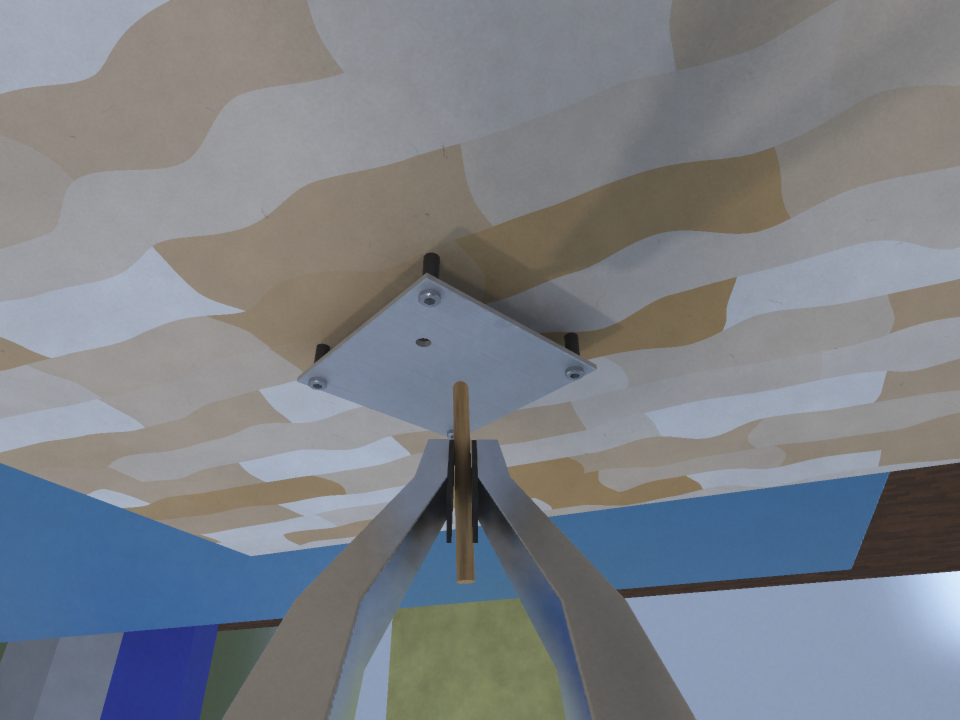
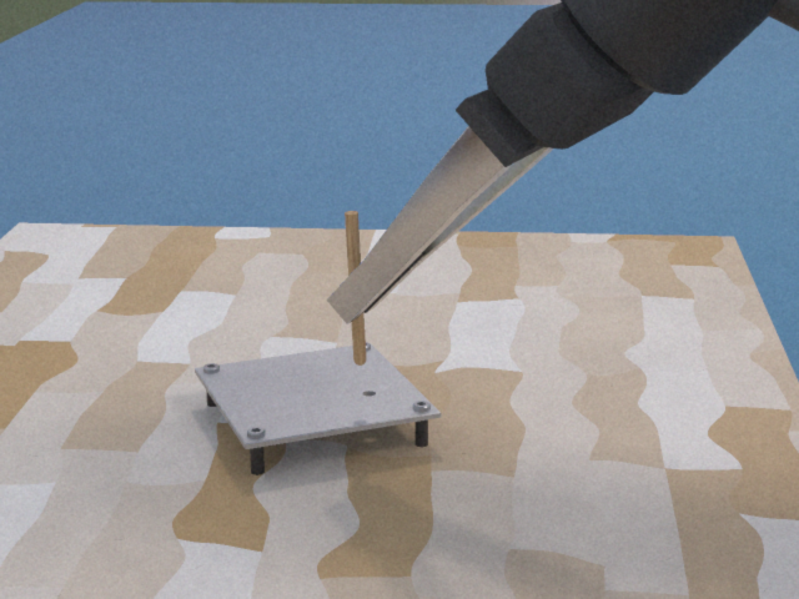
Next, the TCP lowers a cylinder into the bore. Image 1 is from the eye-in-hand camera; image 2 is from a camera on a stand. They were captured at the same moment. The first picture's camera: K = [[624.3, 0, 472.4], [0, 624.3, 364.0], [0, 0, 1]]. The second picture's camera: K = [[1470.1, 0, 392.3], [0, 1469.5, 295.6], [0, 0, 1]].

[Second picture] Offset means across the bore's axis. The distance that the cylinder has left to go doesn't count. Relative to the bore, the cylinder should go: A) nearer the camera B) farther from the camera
B
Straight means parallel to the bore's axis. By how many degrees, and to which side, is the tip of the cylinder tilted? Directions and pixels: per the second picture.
2.3° to the right
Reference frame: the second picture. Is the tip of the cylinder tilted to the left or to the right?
The tip is tilted to the right.
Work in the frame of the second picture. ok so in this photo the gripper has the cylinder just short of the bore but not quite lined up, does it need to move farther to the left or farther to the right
farther to the right
